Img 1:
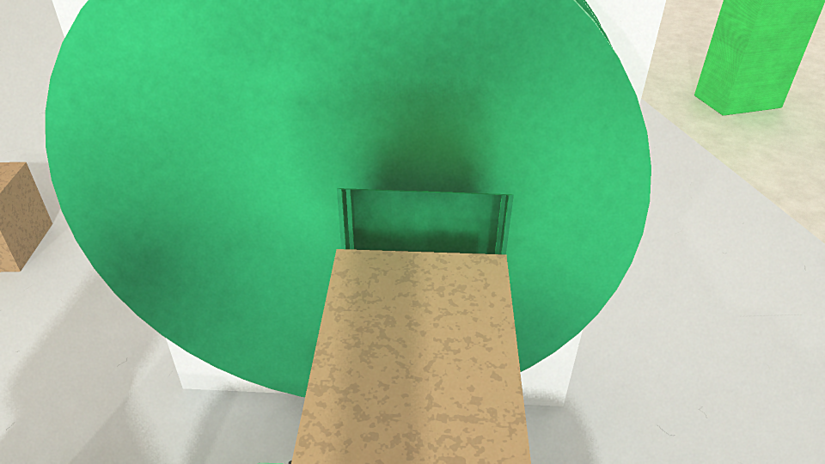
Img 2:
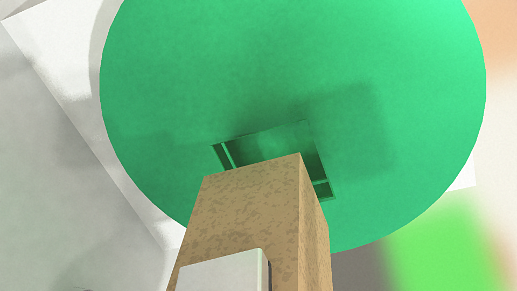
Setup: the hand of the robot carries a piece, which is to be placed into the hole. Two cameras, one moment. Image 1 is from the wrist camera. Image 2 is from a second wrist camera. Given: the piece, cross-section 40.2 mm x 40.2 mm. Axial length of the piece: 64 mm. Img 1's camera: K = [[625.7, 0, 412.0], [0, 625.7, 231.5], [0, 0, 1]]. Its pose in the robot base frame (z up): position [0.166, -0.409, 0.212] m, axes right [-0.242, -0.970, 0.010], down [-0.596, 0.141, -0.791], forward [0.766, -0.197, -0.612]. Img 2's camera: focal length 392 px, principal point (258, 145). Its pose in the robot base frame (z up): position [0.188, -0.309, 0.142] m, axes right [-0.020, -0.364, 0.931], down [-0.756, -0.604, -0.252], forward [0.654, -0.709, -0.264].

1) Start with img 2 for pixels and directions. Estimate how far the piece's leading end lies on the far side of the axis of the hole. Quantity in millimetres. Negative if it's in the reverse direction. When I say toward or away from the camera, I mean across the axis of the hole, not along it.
0.6
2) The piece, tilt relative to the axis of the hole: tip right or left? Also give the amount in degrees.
0°
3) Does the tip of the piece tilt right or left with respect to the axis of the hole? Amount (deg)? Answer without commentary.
0°
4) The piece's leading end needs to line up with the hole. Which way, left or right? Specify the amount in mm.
right, 1.5 mm
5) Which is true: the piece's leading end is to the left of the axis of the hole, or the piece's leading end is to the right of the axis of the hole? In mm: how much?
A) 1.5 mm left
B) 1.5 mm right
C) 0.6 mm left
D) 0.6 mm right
A
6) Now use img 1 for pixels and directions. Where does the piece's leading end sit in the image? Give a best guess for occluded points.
(419, 311)
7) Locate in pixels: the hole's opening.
(423, 259)
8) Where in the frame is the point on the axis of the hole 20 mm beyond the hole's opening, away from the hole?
(420, 309)
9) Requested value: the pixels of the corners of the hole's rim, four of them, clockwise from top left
(340, 191), (509, 197), (494, 317), (349, 311)
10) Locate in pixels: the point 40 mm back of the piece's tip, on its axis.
(413, 451)
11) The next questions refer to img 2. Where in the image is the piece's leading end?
(267, 201)
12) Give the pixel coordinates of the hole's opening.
(274, 173)
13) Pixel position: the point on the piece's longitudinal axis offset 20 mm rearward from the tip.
(263, 238)
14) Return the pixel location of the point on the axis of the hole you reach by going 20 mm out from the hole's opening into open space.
(271, 202)
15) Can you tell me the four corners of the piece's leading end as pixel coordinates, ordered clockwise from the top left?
(204, 176), (299, 152), (328, 226), (241, 243)
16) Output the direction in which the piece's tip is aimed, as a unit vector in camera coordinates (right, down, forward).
[0.09, -0.56, 0.82]
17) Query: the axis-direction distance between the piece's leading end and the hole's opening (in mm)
19.1 mm
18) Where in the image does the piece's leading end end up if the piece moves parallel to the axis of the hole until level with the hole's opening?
(270, 173)
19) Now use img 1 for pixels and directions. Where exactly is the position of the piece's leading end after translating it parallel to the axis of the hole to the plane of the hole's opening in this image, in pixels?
(422, 263)
